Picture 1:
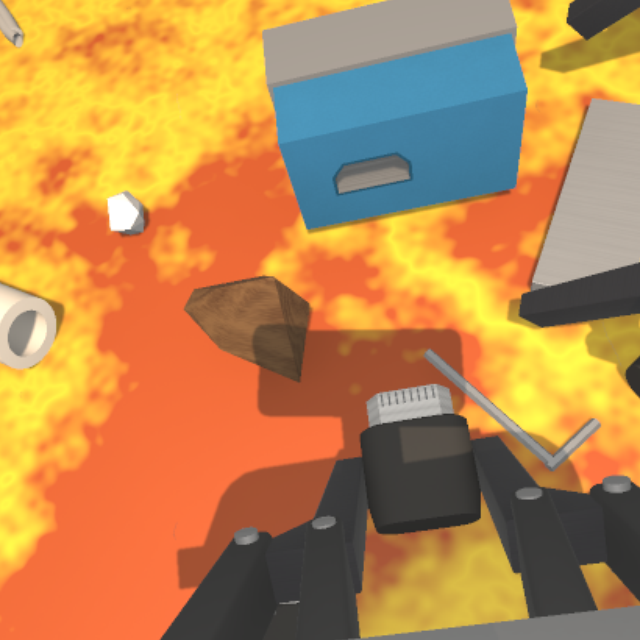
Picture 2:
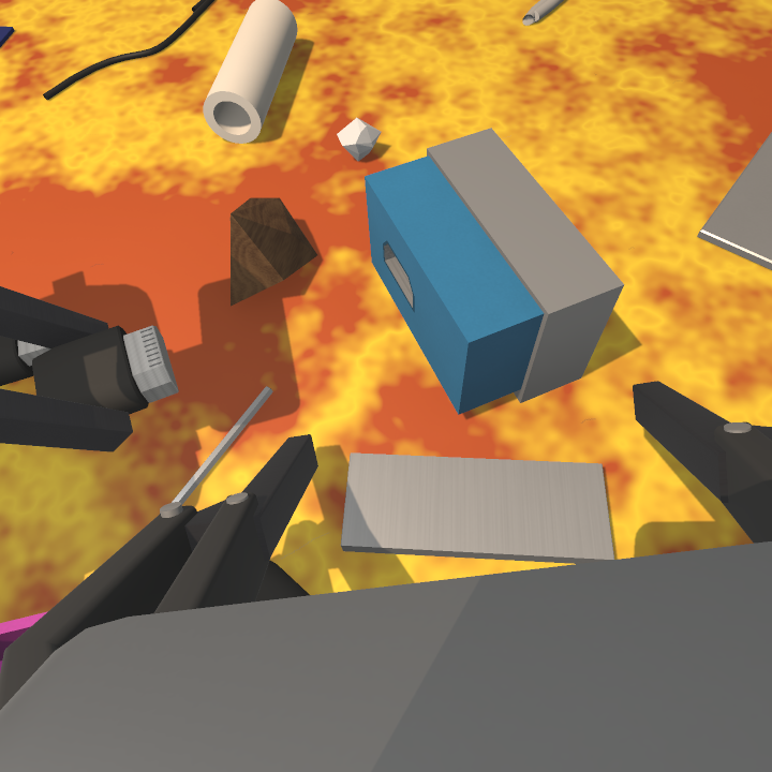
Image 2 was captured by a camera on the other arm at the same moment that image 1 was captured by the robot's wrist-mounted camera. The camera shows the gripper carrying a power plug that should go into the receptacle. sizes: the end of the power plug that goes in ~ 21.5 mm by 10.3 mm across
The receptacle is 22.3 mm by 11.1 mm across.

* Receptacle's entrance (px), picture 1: [372, 173]
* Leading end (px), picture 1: [407, 396]
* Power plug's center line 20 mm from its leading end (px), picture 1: [419, 469]
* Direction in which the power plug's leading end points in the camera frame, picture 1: [-0.10, -0.92, 0.38]
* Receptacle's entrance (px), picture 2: [398, 272]
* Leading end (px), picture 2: [165, 354]
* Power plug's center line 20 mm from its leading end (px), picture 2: [96, 378]
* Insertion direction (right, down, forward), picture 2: [0.92, -0.36, 0.17]
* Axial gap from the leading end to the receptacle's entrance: 74.9 mm
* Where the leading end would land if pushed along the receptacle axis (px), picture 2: [398, 271]
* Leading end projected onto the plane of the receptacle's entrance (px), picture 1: [371, 172]
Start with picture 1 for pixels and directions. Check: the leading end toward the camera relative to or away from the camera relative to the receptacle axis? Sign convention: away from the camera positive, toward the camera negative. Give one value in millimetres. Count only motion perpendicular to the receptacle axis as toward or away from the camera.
-0.3
